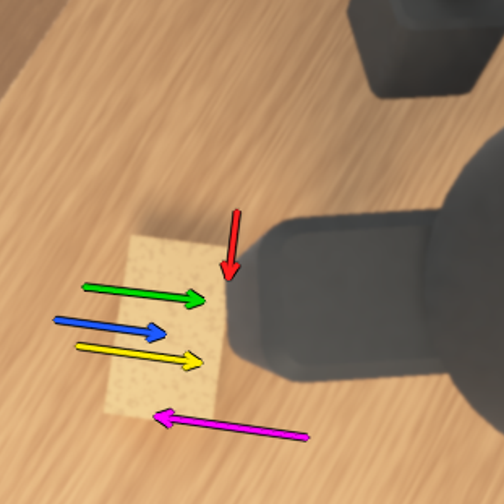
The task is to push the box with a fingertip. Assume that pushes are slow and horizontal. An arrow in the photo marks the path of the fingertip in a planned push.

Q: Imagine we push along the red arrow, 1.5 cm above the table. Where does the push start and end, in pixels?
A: From (236, 212) to (228, 277)

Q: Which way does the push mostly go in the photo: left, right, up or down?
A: down

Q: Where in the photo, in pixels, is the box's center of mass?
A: (170, 333)

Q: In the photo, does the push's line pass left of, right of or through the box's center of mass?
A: Right of it

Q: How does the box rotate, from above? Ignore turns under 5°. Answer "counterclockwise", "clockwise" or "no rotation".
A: clockwise
